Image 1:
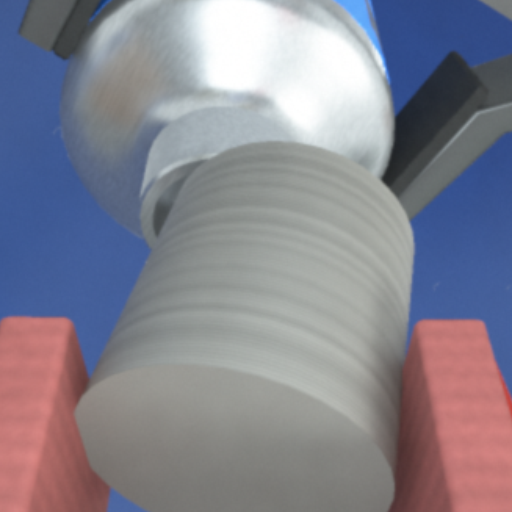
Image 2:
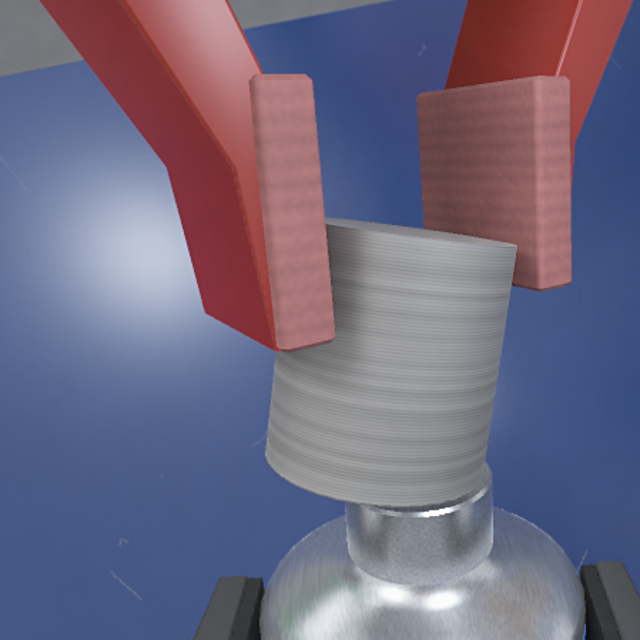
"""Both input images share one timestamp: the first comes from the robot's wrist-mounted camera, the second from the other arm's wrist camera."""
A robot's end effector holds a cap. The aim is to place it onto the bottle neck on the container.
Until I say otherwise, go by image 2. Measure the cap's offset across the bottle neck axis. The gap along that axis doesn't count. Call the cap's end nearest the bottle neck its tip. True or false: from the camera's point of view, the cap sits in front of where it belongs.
True

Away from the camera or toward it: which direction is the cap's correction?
Away from the camera.

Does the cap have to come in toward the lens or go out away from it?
out

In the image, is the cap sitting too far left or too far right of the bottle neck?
Left

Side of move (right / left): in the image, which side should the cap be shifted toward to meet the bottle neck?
Right

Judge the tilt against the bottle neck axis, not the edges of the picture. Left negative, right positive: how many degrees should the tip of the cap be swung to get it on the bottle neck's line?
10°

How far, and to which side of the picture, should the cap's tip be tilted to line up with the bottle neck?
10° to the right

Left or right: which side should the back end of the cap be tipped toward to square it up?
Left

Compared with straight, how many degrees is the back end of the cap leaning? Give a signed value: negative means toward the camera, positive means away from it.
+6°

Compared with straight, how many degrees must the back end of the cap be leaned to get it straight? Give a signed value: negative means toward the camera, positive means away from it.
-6°

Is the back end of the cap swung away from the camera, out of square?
Yes
